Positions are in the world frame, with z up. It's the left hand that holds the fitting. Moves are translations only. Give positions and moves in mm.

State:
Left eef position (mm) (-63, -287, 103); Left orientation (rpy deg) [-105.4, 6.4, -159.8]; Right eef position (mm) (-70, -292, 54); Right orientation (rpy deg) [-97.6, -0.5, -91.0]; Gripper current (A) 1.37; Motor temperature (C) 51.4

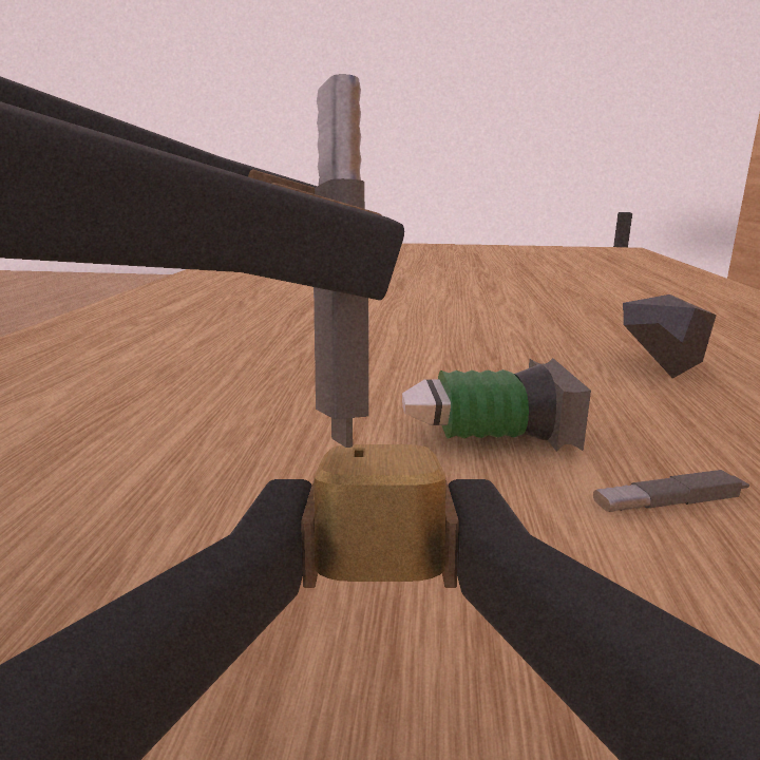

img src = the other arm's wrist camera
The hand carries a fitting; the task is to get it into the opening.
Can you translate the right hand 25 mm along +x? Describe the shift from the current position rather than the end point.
(25, 0, 0)
